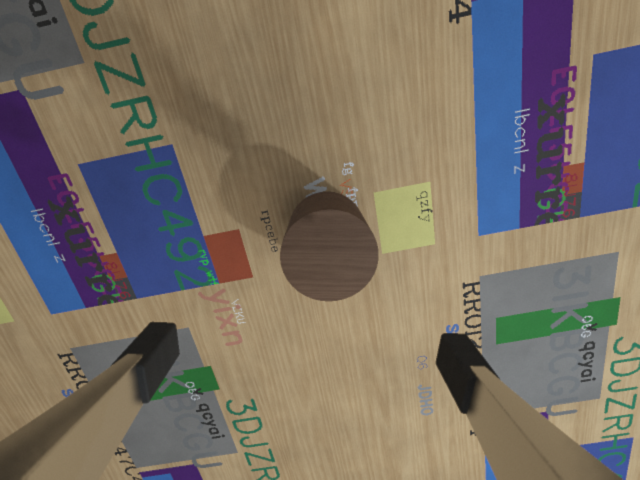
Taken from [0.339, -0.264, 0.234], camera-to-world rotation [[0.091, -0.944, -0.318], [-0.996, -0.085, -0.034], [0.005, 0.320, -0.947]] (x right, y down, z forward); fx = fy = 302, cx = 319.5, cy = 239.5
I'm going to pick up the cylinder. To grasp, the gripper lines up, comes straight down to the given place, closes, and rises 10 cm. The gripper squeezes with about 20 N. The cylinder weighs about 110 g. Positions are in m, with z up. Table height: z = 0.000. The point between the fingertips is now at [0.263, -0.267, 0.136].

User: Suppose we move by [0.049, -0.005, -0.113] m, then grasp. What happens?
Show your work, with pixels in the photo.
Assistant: Open fingertips: [252, 176] and [398, 183]
Their height above the table: 0.022 m
Way in: clear.
Between the pads: nothing. They close 0.006 m to the side of it.
Answer: The fingers miss it, and close on air.
